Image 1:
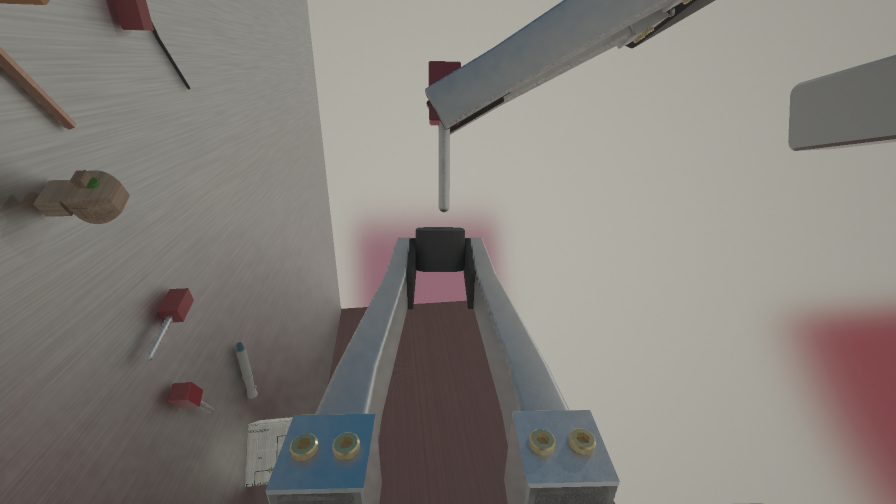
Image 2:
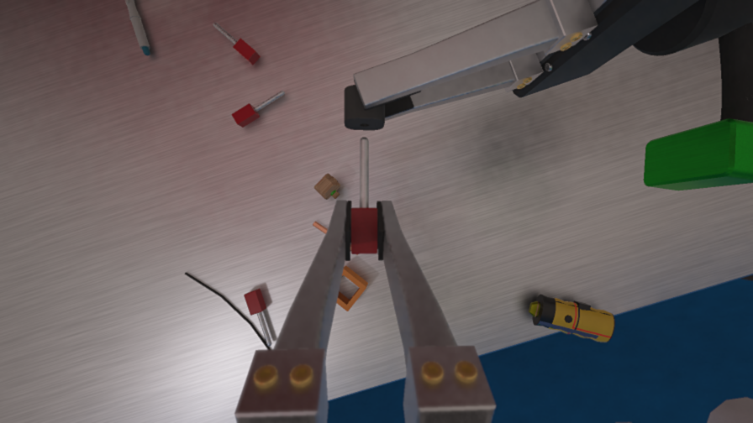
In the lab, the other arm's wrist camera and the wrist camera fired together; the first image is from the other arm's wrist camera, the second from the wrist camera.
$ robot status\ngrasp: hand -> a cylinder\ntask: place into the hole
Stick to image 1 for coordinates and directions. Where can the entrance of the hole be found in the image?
(438,228)
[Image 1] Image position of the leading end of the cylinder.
(444,212)
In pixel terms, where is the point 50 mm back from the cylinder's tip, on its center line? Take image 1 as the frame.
(444,88)
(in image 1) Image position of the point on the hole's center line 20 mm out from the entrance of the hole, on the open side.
(438,180)
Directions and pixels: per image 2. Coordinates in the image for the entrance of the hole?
(364,125)
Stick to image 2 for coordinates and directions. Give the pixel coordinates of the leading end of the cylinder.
(364,137)
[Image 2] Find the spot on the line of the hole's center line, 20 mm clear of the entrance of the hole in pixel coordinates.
(364,163)
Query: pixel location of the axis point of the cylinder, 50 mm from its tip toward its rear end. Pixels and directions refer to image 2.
(364,235)
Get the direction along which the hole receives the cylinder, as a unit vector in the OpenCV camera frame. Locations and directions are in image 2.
[0.00, -1.00, 0.06]
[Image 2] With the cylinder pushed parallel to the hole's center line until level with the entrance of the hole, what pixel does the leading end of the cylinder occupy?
(364,123)
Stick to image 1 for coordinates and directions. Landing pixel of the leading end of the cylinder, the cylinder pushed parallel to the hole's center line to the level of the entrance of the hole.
(444,228)
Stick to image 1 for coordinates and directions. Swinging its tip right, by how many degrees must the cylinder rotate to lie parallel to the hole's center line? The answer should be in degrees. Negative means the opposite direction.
0
